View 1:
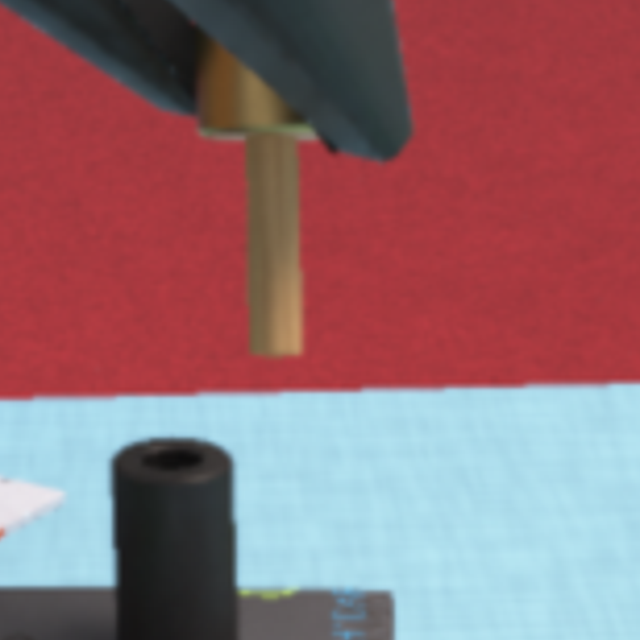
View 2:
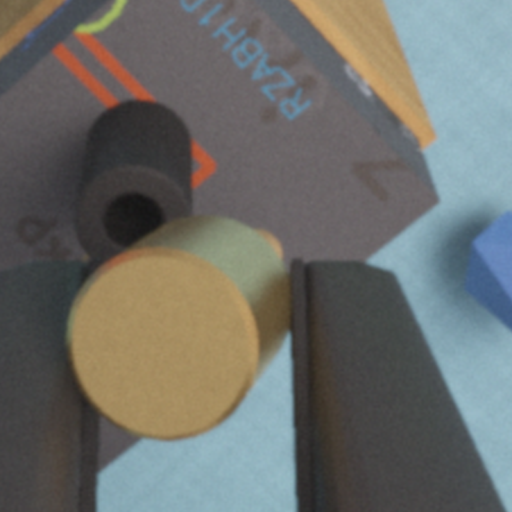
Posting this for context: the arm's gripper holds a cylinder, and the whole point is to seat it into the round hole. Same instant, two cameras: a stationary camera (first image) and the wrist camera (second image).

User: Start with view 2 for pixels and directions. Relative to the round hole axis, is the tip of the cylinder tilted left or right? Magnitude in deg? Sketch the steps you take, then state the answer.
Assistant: Tip at (256, 254)
30 mm back along its center line: (170, 336)
If it were straight, that would be at (272, 450)
The difference has a component of 103.4 px left
At about 15.39 px/mm, that's 103.4 / 15.39 = 6.7 mm
Its rear end leans asin(6.7 / 30) = 13° that way, so its tip points right
Answer: Right, 13 degrees

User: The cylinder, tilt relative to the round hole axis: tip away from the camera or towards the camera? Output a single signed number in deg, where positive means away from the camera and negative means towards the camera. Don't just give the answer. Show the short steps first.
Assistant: Tip at (256, 254)
30 mm back along its center line: (170, 336)
If it were straight, that would be at (272, 450)
The difference has a component of 99.9 px towards the camera
At about 13.53 px/mm, that's 99.9 / 13.53 = 7.4 mm
Its rear end leans asin(7.4 / 30) = 14° that way, so its tip points away from the camera
Answer: 14

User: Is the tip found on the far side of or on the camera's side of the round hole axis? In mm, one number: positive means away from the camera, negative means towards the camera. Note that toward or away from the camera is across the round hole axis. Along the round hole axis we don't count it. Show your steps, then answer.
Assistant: View 2: tip at (256, 254), round hole at (132, 222)
View 1: tip at (275, 356), round hole at (171, 457)
Let g be the gap along the axis, d the offset away from view 2's camera, and s the offset to the right in view 2
s ≈ 10.7 mm
In view 2 it looks 1.7 mm out along the axis: 0.41 g + 0.91 d - 0.08 s = 1.7
In view 1 it looks 8.3 mm out along the axis: 0.93 g - 0.25 d - 0.26 s = 8.3
Solving: g = 11.3 mm, d = -2.3 mm
Answer: -2.3

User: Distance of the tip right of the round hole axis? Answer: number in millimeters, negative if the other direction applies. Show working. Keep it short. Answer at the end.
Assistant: Tip at (256, 254), round hole at (132, 222)
Gap along the axis ≈ 11.3 mm
Pushed straight in, it lands at (252, 200)
Its miss has a component of 119.4 px right
Scale that way ≈ 11.18 px/mm
Offset = 119.4 / 11.18 = 10.7 mm
Answer: 10.7
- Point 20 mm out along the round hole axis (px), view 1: (163, 238)
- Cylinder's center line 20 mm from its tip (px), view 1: (271, 119)
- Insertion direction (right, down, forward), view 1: [0.06, 0.97, 0.22]
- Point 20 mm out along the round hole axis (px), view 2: (123, 327)
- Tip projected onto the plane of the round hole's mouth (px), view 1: (279, 481)

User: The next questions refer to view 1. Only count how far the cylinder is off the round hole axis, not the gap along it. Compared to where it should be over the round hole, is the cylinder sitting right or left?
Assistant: right
